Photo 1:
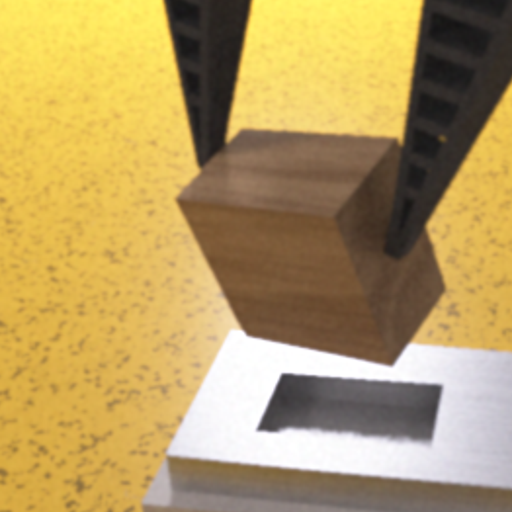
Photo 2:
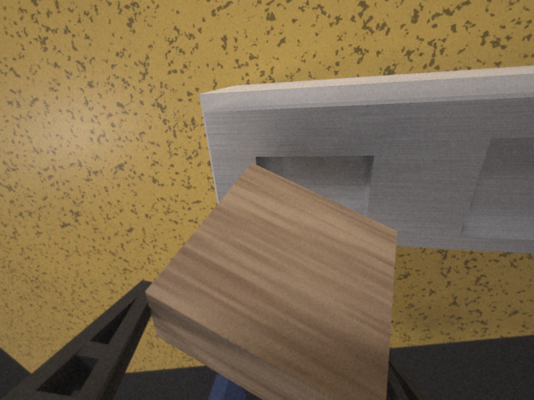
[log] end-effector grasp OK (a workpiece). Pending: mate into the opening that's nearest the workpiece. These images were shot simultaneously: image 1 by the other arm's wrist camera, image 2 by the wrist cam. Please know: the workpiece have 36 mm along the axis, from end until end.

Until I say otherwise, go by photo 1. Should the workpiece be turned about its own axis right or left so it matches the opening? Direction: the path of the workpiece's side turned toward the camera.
right
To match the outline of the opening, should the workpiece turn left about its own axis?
no
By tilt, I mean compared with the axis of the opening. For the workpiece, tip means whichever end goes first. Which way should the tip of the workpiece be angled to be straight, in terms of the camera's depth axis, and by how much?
Toward the camera, 10°
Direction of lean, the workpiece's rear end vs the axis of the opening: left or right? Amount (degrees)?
left, 16°
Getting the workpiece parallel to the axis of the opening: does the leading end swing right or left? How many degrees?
left, 16°
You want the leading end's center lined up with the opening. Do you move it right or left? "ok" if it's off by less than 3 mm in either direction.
ok
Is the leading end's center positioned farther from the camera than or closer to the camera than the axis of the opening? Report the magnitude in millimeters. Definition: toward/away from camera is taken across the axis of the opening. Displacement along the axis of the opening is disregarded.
farther, 1 mm
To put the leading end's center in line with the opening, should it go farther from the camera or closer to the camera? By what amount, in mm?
closer, 1 mm
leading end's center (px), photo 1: (344, 314)
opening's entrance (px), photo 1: (351, 407)
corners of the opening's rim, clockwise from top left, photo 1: (280, 370), (444, 383), (431, 448), (253, 432)
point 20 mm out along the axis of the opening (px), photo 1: (348, 327)
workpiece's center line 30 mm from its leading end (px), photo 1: (295, 196)
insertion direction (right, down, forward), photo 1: [0.03, 0.85, 0.53]
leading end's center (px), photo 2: (305, 224)
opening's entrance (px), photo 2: (311, 189)
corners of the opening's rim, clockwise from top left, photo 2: (255, 156), (374, 155), (366, 220), (260, 216)
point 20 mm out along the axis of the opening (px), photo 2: (309, 220)
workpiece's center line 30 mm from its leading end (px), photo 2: (258, 334)
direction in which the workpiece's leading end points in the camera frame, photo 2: [0.40, -0.61, 0.69]
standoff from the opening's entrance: 23 mm
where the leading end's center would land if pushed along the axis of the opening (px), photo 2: (308, 188)
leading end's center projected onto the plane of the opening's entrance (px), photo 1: (347, 405)
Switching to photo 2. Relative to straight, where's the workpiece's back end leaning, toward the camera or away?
It's leaning away from the camera.
